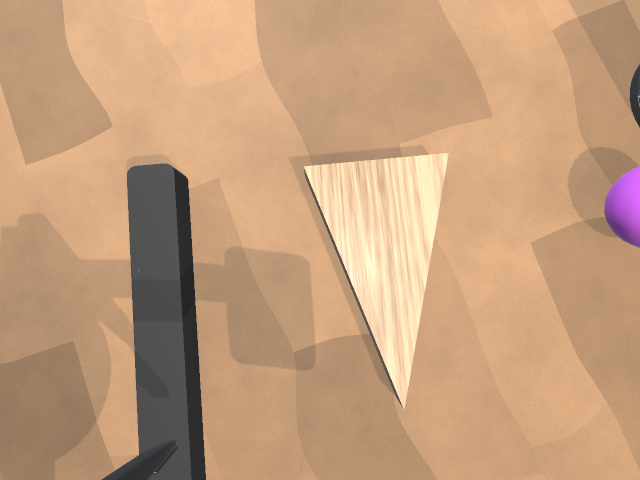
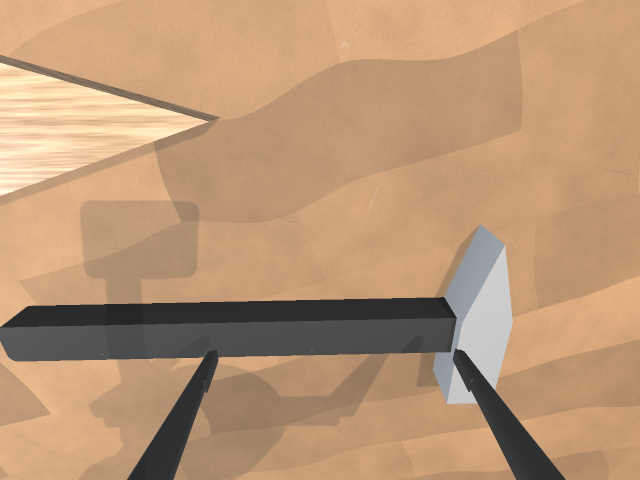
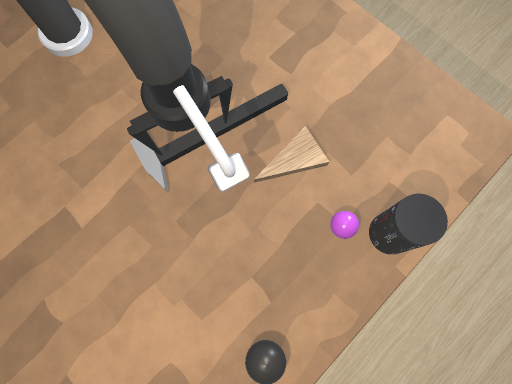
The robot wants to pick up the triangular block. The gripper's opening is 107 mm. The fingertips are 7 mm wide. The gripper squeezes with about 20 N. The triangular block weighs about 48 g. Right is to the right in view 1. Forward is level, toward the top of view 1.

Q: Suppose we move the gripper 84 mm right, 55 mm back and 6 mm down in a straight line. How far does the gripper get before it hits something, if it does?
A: All the way
